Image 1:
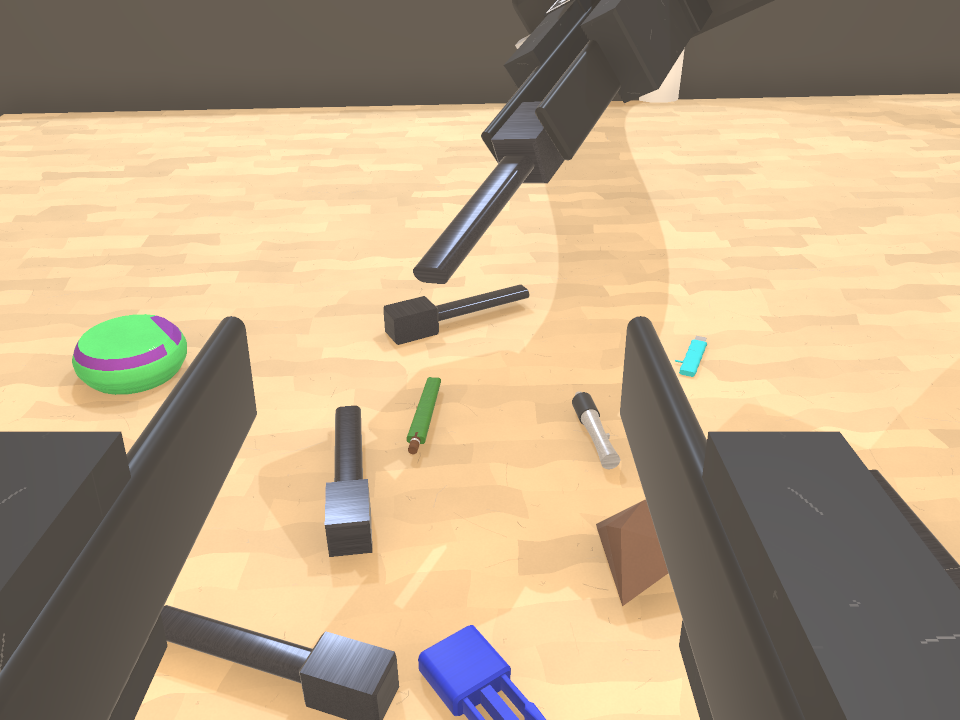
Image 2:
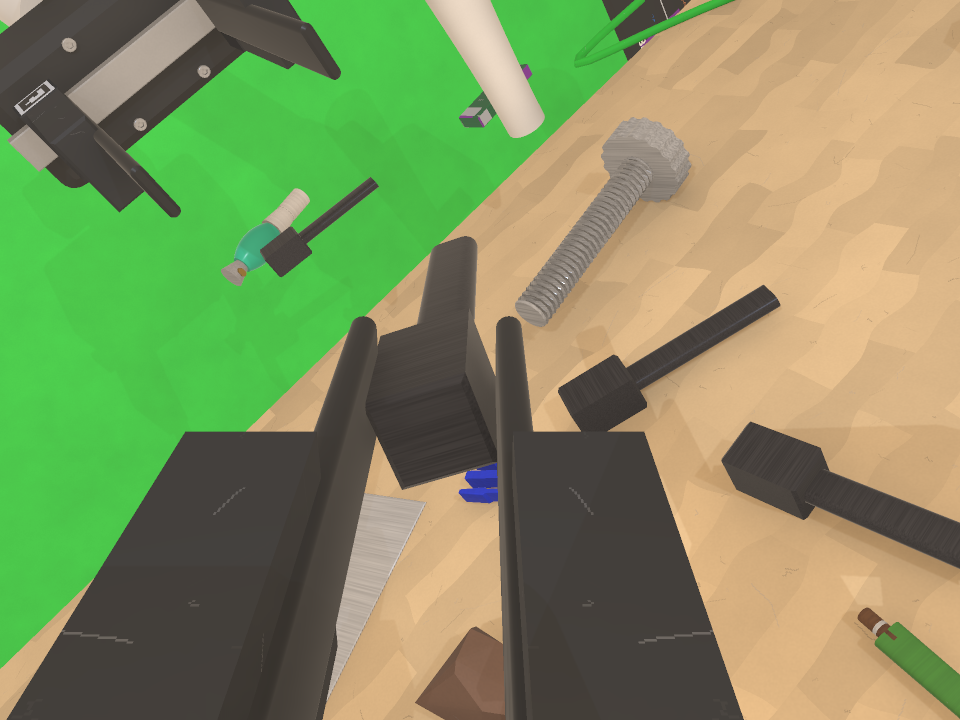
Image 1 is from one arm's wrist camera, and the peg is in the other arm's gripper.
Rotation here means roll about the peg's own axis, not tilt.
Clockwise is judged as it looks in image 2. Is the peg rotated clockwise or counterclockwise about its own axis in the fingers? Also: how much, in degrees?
19° counterclockwise
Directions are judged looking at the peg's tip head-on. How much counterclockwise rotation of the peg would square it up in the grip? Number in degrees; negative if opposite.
19
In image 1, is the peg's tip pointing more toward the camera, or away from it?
Toward
